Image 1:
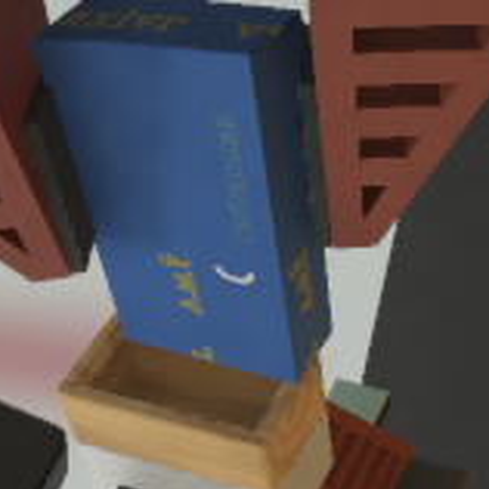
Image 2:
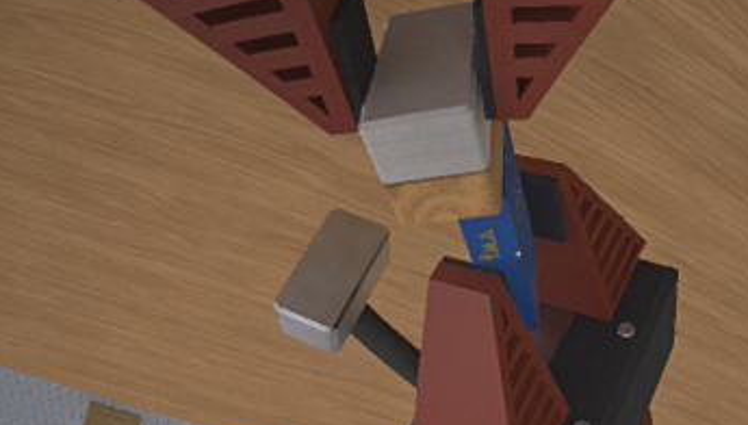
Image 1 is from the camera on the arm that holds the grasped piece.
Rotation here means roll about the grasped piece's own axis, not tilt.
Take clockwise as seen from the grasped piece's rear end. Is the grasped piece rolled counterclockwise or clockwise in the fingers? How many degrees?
Clockwise, 26°

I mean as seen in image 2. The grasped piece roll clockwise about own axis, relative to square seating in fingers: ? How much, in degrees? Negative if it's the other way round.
-26

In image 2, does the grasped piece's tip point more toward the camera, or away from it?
Toward

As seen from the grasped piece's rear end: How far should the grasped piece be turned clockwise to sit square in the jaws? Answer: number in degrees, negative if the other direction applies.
-26

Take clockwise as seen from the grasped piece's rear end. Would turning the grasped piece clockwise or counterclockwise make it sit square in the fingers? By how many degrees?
Counterclockwise, 26°
